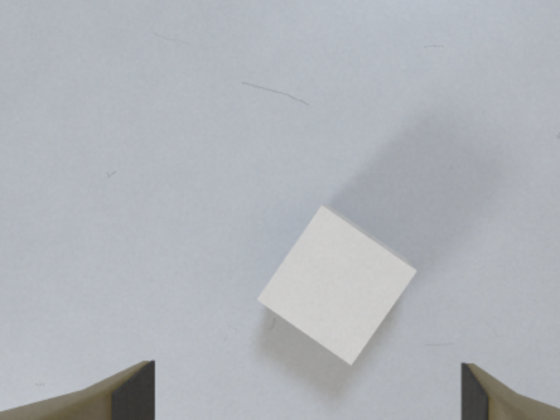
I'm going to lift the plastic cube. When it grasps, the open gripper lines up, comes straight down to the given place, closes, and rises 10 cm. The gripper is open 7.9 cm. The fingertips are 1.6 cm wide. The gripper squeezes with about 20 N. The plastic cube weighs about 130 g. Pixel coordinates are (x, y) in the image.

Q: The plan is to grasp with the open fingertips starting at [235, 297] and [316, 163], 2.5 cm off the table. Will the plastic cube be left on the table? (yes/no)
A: yes
